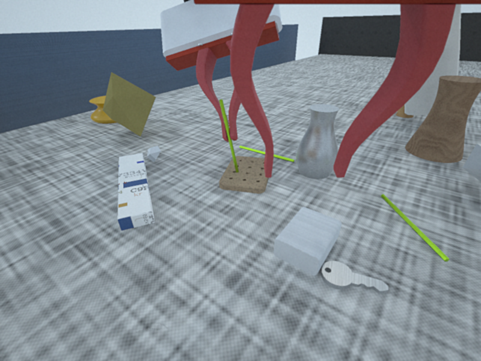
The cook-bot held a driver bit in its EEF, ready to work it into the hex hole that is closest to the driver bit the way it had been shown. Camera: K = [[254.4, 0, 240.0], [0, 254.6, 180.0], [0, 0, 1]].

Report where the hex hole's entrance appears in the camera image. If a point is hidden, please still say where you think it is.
(234, 171)
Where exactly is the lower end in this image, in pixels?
(237, 172)
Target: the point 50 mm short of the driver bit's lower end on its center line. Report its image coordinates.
(226, 126)
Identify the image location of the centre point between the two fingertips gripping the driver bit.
(230, 140)
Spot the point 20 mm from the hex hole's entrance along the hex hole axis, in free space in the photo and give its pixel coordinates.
(233, 154)
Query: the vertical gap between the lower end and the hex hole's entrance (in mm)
0 mm
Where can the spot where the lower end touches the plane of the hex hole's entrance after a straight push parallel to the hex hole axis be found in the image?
(237, 172)
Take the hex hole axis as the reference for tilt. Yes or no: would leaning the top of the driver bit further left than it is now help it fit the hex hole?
no
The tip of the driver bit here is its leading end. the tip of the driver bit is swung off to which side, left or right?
right
